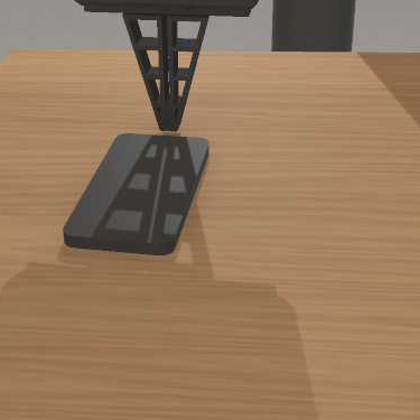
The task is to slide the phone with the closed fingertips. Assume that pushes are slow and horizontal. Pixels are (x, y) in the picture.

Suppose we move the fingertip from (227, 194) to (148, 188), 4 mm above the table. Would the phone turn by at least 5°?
No.
